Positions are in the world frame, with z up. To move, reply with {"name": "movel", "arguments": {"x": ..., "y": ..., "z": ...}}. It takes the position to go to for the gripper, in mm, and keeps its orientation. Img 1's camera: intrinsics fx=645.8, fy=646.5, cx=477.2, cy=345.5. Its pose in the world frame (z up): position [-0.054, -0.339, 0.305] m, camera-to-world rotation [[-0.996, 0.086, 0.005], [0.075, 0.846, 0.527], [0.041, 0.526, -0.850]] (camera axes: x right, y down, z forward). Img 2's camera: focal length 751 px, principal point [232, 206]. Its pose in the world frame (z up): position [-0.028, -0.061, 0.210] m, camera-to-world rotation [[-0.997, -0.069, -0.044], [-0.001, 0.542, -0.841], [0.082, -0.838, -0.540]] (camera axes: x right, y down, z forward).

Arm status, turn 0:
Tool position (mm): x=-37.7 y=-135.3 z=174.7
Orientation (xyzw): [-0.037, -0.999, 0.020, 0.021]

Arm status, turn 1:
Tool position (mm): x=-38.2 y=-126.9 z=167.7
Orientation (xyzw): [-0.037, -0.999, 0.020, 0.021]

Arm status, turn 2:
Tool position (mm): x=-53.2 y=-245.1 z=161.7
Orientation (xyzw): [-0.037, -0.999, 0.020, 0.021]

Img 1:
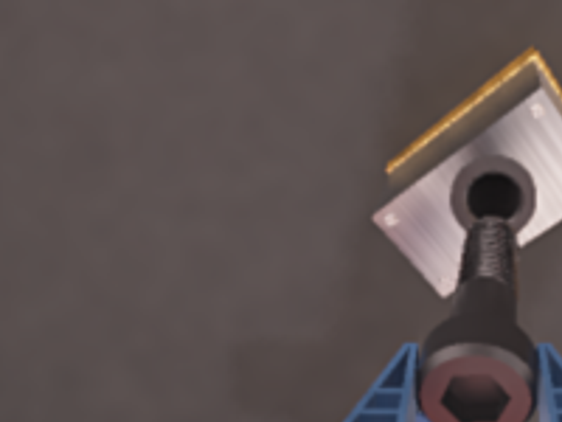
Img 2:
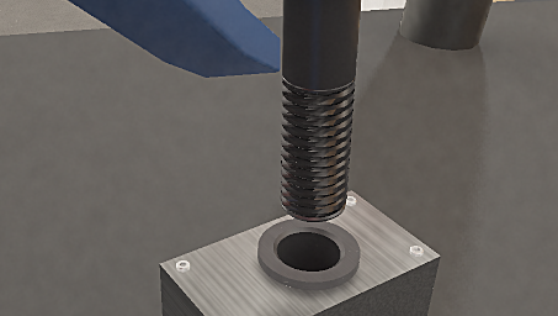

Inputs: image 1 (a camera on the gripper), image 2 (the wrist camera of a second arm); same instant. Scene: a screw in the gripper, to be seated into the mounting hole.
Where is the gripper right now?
x=-53.2 y=-245.1 z=161.7

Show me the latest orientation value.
[-0.037, -0.999, 0.020, 0.021]

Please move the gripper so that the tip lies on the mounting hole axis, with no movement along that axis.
{"name": "movel", "arguments": {"x": -54.0, "y": -251.5, "z": 162.0}}

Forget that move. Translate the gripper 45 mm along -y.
{"name": "movel", "arguments": {"x": -53.2, "y": -290.1, "z": 161.7}}

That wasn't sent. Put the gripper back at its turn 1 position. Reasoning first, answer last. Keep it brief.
Now at x=-53.2 y=-245.1 z=161.7
Move by x=15.0 y=118.2 z=6.0
x: -53.2 + 15.0 = -38.2
y: -245.1 + 118.2 = -126.9
z: 161.7 + 6.0 = 167.7
=> {"name": "movel", "arguments": {"x": -38.2, "y": -126.9, "z": 167.7}}
